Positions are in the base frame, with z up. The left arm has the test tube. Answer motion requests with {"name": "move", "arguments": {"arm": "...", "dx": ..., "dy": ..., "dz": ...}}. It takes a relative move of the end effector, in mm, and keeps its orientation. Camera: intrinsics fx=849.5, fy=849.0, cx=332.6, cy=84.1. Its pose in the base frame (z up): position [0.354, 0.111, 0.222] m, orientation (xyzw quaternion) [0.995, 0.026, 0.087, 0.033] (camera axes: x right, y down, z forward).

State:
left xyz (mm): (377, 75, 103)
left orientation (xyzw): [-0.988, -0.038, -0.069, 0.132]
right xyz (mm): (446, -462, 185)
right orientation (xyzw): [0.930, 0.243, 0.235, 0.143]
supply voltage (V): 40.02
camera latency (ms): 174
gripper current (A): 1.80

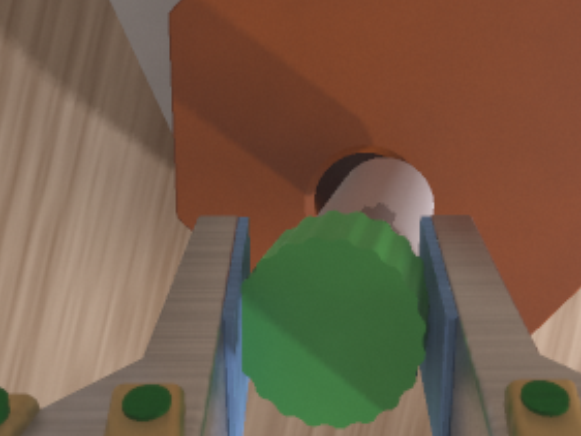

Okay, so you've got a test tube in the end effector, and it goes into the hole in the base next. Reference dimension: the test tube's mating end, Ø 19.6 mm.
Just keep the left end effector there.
{"name": "move", "arguments": {"arm": "left", "dx": 0, "dy": 0, "dz": 0}}
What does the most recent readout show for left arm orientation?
[-0.988, -0.038, -0.069, 0.132]
